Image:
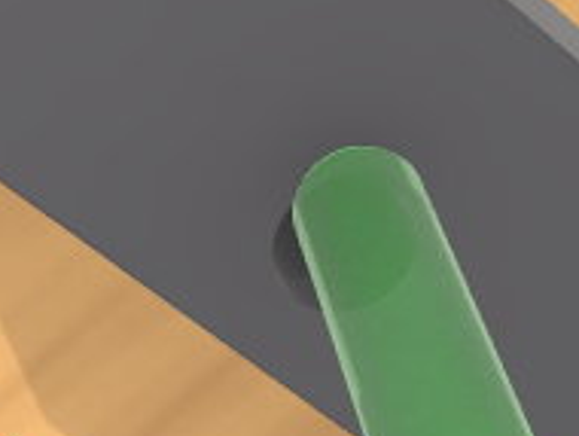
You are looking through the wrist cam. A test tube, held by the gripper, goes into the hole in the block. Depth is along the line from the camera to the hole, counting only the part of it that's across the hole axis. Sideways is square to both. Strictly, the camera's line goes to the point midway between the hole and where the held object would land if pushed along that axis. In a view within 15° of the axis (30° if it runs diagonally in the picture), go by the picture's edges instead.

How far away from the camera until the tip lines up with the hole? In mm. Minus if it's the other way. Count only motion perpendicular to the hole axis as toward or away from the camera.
3.4

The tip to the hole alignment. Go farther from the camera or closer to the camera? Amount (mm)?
3.4 mm farther

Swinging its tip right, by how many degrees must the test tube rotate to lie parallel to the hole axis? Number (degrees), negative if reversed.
-5

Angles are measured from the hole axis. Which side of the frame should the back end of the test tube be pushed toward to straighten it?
Right

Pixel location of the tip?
(355, 199)

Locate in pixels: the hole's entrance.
(345, 245)

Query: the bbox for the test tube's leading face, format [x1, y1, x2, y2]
[297, 145, 414, 250]

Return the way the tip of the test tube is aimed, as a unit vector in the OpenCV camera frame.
[-0.06, -0.56, 0.83]

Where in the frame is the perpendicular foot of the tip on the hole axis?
(351, 256)

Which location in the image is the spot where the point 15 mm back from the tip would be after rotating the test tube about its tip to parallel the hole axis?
(426, 312)

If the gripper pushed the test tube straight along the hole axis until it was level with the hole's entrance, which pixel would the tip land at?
(349, 188)
